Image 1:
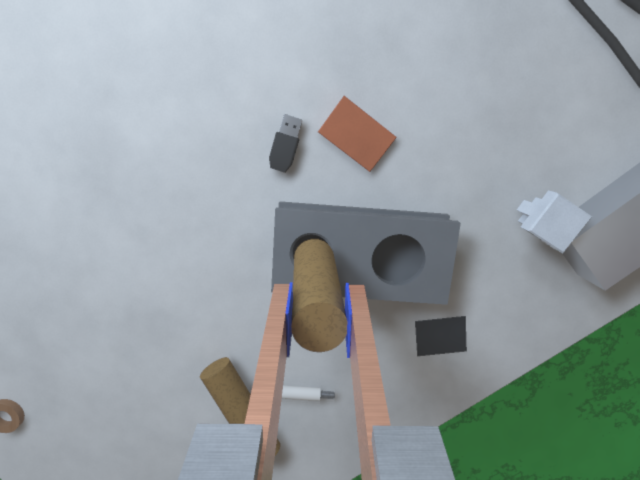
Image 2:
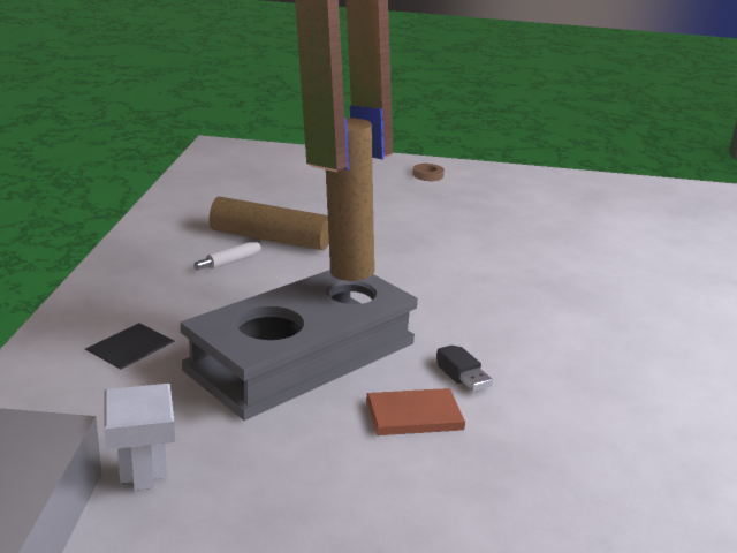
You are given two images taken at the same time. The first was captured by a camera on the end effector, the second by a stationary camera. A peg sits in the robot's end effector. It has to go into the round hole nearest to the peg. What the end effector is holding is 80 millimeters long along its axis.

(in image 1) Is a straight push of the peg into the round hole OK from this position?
Not yet. Tilt the peg's tail end 3 degrees left and 4 degrees to the near side, pivoting on its tip. Move the peg 2 mm left and 2 mm to the far side. Then guide it straight in.
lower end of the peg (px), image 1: [314, 258]
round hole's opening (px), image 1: [311, 254]
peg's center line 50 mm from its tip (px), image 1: [317, 295]
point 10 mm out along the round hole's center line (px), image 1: [311, 258]
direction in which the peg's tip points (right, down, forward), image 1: [-0.04, -0.32, 0.95]
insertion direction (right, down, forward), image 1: [0.00, -0.25, 0.97]
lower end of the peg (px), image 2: [352, 271]
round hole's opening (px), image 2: [351, 291]
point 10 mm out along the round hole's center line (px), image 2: [352, 275]
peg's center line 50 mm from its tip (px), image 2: [349, 182]
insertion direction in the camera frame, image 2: [-0.06, 0.89, 0.45]
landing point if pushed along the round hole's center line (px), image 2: [351, 294]
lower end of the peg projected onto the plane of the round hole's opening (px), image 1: [314, 251]
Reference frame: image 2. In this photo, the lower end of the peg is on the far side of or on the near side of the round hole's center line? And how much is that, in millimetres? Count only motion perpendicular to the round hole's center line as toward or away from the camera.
near side, 3 mm
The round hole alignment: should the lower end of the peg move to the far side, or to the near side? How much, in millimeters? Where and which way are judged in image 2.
far side, 3 mm
